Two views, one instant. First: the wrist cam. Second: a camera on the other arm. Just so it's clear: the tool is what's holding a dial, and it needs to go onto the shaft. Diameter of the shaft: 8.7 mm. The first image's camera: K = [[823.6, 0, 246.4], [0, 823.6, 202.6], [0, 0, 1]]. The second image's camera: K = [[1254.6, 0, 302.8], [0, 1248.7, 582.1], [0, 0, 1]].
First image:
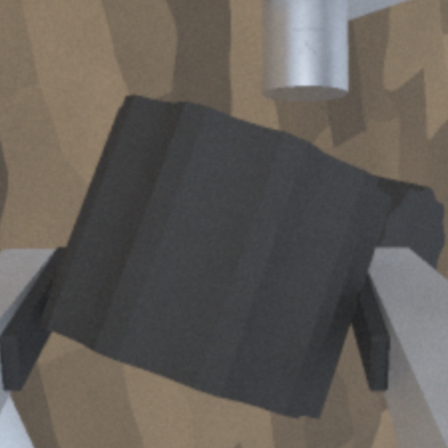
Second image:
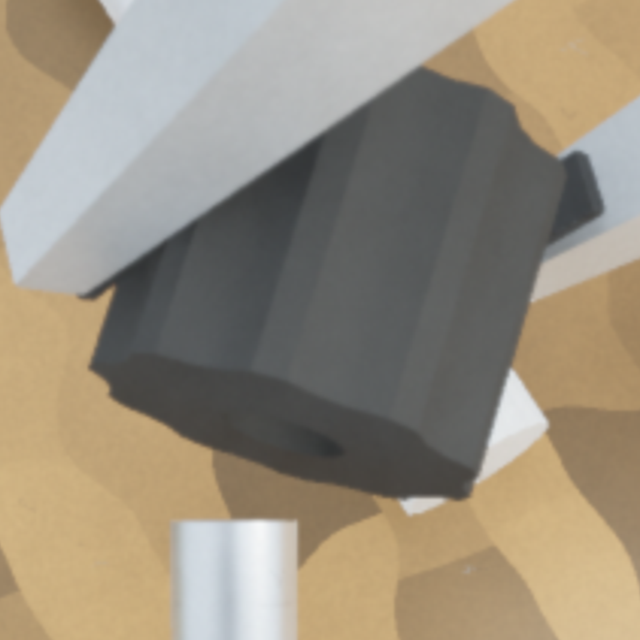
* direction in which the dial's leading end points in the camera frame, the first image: [0.33, -0.94, 0.13]
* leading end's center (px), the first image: (253, 154)
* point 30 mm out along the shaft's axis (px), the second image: (231, 71)
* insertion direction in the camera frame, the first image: [0.00, -1.00, 0.05]
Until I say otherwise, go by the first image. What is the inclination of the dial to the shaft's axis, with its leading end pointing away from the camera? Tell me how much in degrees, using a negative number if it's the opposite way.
5.4
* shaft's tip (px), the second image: (233, 520)
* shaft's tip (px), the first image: (304, 94)
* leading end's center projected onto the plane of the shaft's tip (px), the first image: (253, 94)
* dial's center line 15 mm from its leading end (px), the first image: (203, 295)
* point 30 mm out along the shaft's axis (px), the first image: (306, 395)
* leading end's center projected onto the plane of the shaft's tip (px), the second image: (283, 519)
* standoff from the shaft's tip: 6.0 mm
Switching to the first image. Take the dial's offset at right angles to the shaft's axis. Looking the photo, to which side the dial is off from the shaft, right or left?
Left
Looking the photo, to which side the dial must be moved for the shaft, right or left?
Right
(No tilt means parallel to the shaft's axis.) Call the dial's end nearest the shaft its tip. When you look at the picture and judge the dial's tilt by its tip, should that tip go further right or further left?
The tip should go further left.
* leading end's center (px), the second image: (283, 434)
